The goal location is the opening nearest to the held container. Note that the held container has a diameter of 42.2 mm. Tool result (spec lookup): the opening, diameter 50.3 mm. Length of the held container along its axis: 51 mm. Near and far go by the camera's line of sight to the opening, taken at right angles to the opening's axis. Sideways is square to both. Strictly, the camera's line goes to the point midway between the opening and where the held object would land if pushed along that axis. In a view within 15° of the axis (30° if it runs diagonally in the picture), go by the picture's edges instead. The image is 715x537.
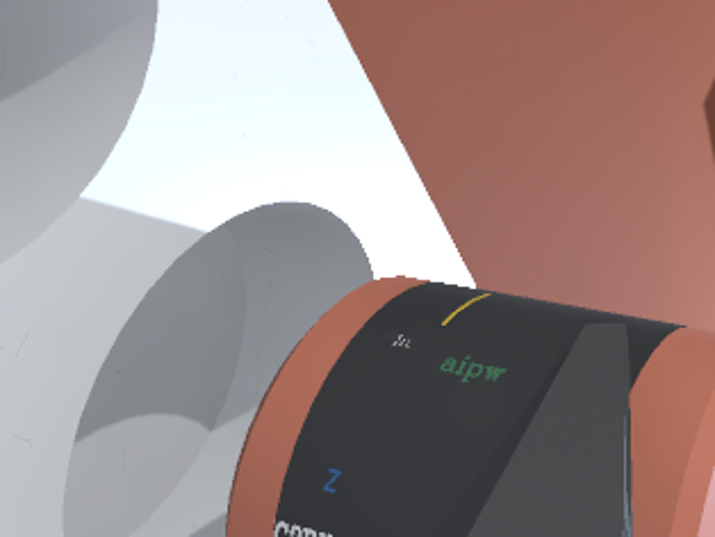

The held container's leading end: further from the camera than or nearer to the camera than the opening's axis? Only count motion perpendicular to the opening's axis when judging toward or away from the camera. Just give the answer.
Further

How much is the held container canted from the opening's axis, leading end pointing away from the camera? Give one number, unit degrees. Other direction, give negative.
0
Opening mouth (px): (251, 409)
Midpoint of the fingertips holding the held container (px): (623, 498)
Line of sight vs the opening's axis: 53°
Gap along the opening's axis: 11.4 mm
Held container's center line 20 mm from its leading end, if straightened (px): (490, 485)
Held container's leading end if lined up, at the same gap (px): (329, 427)
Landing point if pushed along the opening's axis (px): (268, 431)
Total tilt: 0°
